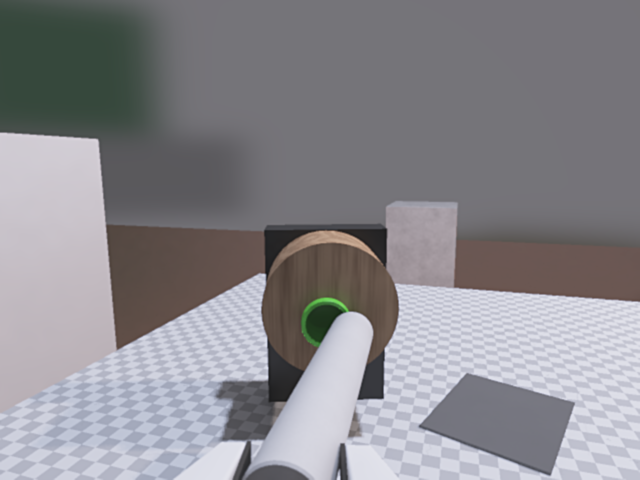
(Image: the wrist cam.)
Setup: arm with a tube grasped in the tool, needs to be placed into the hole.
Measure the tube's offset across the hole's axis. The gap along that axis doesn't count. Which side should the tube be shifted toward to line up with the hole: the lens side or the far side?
the lens side

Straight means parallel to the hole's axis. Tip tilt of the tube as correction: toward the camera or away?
As correction, the tip should be tilted 7° toward the camera.

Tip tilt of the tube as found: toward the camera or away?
As found, the tip is tilted 7° away from the camera.

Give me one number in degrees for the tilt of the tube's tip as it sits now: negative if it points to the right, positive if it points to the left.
-13°

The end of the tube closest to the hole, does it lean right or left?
It leans right.

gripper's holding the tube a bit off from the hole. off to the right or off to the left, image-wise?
to the right

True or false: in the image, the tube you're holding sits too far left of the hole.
False

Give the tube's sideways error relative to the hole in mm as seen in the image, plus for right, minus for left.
+12.8 mm
